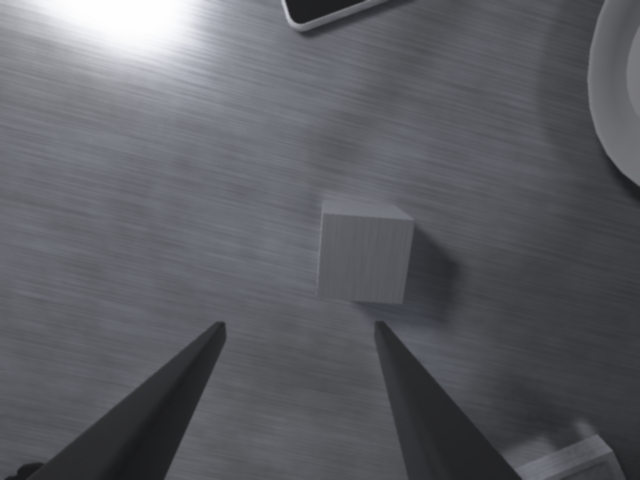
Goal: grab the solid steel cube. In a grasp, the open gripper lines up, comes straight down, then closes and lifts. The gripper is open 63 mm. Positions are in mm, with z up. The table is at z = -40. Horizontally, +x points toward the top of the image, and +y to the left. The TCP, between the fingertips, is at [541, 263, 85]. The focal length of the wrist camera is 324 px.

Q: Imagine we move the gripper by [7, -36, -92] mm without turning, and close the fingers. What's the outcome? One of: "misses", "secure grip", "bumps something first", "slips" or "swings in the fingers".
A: secure grip

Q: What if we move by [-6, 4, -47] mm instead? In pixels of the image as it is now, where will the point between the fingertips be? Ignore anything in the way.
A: [298, 295]

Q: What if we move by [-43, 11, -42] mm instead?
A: [287, 357]
